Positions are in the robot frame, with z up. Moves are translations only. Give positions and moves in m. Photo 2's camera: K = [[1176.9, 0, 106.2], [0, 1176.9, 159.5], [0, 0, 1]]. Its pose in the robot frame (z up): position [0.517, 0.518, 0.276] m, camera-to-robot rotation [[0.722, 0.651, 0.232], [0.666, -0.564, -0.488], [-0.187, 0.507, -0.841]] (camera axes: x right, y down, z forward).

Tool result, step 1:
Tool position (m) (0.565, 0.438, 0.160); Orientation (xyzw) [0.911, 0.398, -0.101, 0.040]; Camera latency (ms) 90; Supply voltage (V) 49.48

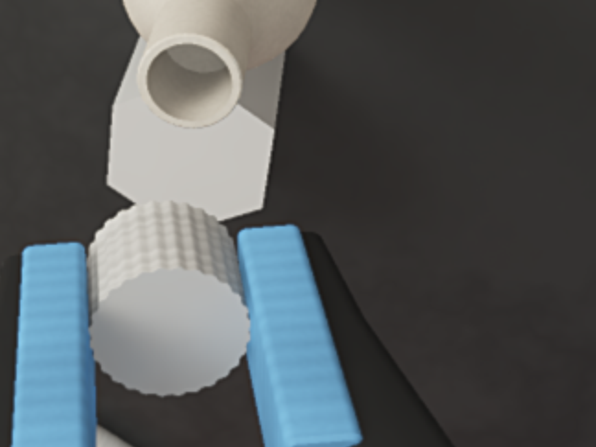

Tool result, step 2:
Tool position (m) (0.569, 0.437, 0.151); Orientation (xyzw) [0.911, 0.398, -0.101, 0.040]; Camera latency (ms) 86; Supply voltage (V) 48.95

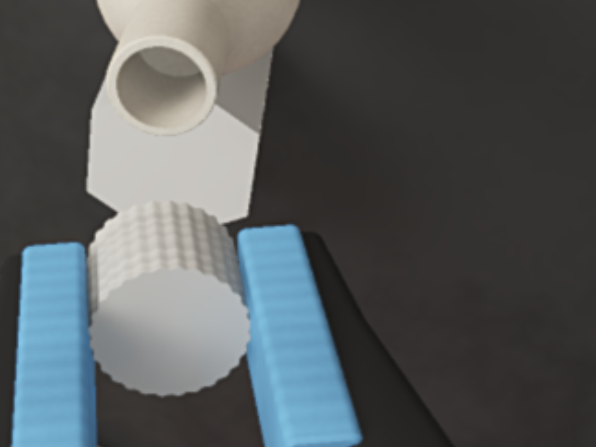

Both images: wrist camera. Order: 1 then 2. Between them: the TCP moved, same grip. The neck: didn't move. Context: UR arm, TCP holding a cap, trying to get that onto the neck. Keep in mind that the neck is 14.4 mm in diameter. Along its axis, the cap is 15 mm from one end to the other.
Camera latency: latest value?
86 ms
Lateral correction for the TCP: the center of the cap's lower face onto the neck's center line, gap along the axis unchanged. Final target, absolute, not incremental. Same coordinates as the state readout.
(0.552, 0.454, 0.151)
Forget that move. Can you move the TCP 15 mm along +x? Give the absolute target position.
(0.584, 0.437, 0.151)
